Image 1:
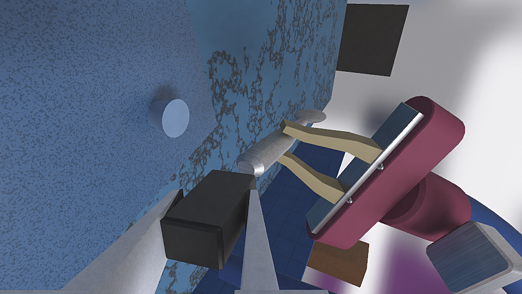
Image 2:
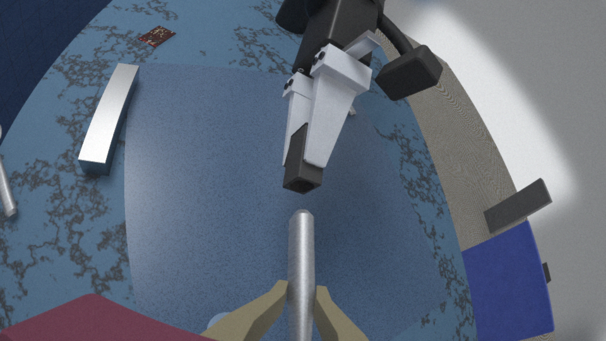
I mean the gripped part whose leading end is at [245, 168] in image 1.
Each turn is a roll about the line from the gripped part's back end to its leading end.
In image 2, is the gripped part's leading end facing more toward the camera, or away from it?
away
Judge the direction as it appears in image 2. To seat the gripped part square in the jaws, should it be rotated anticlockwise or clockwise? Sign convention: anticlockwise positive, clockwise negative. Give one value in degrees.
24
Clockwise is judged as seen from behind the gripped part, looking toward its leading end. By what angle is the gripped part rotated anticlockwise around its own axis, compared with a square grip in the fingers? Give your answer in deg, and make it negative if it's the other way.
-24
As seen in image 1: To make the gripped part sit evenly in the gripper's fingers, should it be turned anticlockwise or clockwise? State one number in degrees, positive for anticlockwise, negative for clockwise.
-24
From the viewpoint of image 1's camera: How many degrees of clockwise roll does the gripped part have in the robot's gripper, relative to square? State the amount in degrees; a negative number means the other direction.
-24
